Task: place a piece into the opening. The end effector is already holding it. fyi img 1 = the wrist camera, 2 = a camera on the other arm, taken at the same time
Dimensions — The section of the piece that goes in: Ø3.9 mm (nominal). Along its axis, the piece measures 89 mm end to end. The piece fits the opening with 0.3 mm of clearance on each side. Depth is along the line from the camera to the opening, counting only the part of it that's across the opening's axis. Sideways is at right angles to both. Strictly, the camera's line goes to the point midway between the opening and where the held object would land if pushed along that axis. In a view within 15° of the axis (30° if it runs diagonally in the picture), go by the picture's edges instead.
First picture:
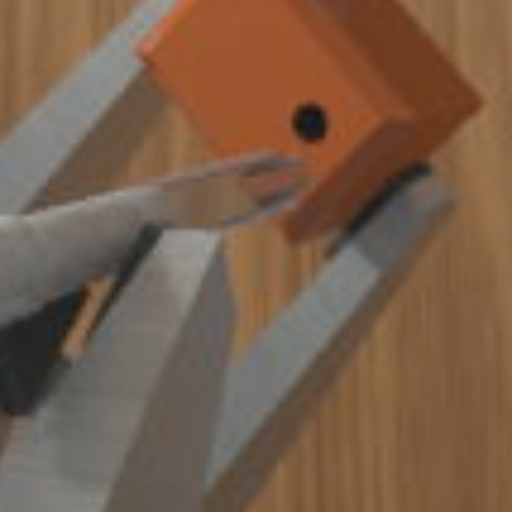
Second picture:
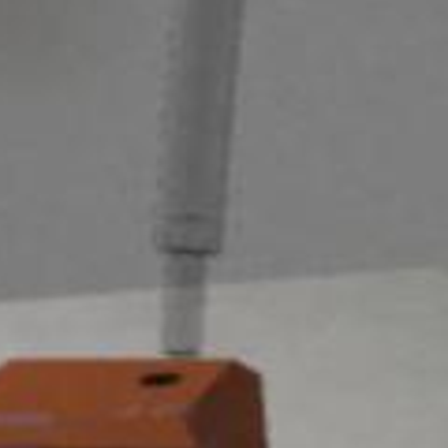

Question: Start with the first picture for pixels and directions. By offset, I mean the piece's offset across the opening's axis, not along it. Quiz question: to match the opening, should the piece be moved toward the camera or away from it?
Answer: Toward it
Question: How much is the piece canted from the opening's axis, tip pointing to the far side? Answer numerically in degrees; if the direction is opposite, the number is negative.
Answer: 11
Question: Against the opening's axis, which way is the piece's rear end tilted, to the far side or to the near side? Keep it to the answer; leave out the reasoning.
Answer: Near side
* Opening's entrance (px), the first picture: x=310, y=123
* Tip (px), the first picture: x=294, y=174
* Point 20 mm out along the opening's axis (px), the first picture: x=218, y=144
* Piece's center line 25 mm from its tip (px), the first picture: x=219, y=199
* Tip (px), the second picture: x=180, y=353
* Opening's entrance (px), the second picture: x=160, y=379
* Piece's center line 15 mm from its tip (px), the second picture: x=191, y=188
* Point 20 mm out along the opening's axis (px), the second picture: x=142, y=170
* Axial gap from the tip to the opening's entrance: 3.7 mm
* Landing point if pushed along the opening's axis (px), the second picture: x=184, y=391
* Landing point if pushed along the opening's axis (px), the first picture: x=310, y=170
